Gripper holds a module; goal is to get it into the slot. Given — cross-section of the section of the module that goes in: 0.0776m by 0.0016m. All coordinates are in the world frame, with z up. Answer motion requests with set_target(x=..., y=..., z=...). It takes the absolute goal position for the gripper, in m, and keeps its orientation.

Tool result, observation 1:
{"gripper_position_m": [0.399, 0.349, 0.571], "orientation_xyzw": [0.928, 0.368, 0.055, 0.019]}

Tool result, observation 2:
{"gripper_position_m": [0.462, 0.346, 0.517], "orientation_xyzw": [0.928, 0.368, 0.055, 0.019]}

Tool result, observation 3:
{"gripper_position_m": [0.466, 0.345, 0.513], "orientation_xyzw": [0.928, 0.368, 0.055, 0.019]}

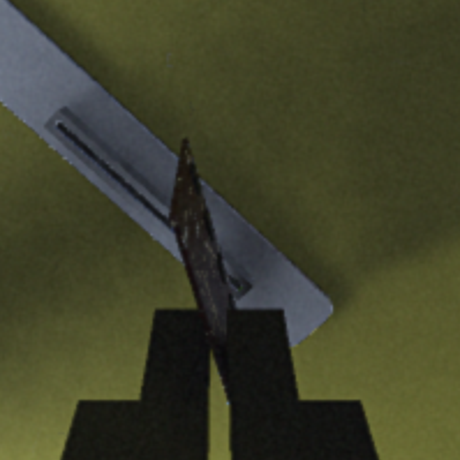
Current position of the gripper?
[0.466, 0.345, 0.513]
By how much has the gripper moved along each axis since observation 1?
[0.067, -0.004, -0.058]
